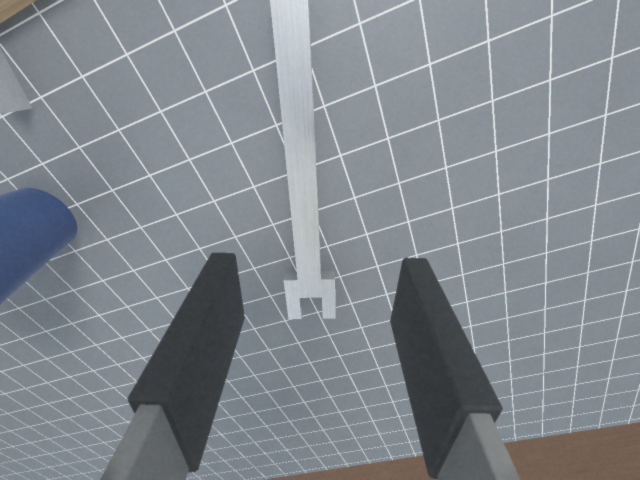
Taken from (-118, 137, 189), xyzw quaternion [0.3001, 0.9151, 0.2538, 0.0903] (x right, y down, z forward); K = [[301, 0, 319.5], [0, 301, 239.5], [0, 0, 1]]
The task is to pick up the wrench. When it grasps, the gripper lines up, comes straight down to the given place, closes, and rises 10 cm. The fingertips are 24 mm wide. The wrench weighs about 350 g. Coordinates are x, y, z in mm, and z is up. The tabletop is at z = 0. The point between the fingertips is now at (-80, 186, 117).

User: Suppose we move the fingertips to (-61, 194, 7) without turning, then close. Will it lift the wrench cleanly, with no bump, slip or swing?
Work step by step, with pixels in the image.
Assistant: Open fingertips: (268, 197) and (341, 199)
Their height above the table: 7 mm
Way in: clear.
The fingers overlap it by 4 mm from their tips.
Width at the pads: 18 mm
Once gripped, the pads press on it head-on.
Weight: about 350 g
Center of mass: (304, 210), 10 mm horizontally from the middle of where it's gripped
The pads can hold that.
Answer: Yes
